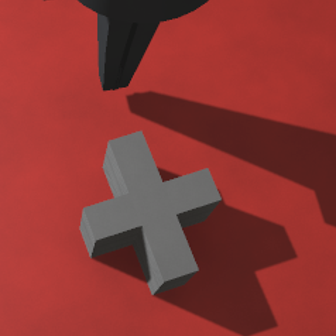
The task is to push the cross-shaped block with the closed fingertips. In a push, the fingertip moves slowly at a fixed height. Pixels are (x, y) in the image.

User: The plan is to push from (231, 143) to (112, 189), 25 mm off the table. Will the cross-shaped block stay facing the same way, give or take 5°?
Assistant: No
